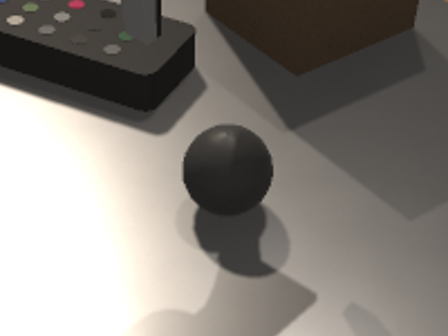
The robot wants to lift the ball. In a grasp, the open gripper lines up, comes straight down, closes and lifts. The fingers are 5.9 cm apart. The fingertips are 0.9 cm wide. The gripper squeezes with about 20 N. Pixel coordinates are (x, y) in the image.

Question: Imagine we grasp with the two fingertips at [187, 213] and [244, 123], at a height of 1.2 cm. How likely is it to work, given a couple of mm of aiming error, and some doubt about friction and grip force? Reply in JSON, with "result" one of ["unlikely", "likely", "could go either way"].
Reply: {"result": "likely"}
